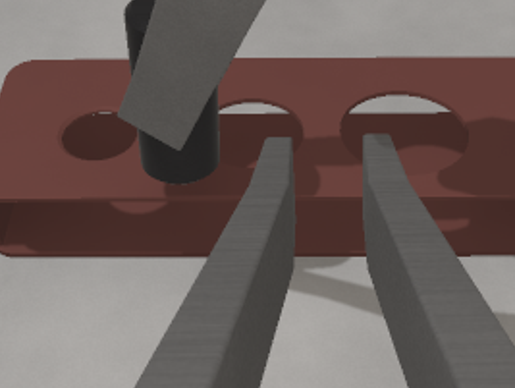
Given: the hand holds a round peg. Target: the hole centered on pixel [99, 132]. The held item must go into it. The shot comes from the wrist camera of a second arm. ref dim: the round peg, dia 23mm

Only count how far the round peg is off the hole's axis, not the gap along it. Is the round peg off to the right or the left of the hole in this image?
The right
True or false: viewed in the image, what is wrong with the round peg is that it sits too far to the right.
True
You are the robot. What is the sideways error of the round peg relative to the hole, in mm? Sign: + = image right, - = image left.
+23.1 mm
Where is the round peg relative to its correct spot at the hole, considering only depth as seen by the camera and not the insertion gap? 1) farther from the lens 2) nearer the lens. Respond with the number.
2
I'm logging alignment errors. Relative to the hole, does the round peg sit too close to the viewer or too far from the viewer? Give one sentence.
It sits too close to the viewer.
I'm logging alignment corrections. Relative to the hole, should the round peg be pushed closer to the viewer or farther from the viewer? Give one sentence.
It should be pushed farther from the viewer.
